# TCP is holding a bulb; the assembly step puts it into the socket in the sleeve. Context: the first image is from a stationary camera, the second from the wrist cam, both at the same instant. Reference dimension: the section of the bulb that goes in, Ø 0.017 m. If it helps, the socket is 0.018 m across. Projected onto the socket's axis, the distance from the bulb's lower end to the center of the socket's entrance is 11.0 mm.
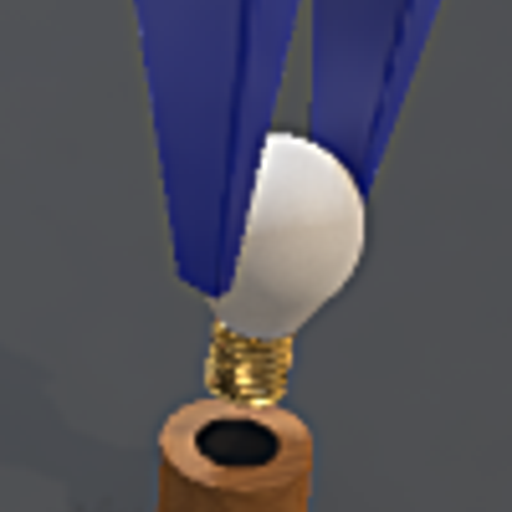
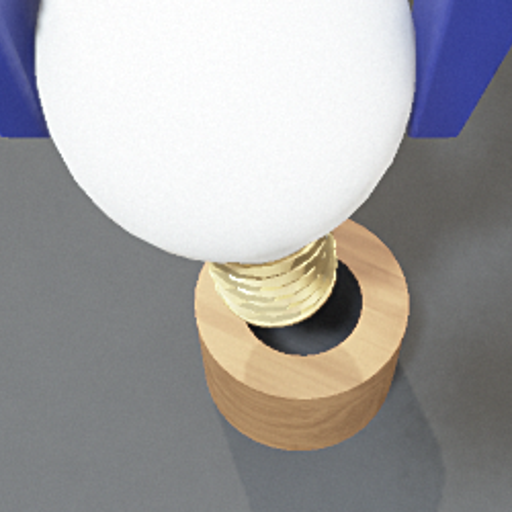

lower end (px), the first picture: [244, 388]
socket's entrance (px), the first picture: [237, 442]
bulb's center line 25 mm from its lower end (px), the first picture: [261, 284]
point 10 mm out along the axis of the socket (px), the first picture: [240, 404]
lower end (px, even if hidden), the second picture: [276, 275]
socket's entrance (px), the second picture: [301, 300]
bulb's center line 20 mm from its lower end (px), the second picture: [255, 185]
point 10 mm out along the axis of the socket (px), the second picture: [303, 264]
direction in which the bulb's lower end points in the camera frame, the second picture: [0.12, 0.32, 0.94]
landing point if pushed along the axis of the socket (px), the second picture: [276, 314]
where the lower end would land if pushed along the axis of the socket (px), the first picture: [240, 430]

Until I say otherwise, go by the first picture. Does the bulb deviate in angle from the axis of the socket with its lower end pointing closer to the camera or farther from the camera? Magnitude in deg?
6° closer

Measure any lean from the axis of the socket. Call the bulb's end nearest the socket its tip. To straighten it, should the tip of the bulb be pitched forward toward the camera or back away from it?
The tip should be pitched back away from the camera.

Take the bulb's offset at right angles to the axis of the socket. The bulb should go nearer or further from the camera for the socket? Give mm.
Nearer, 4.3 mm.

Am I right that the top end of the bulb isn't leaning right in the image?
No

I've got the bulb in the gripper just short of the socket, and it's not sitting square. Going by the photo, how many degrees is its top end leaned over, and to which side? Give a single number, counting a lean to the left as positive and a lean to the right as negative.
-4°
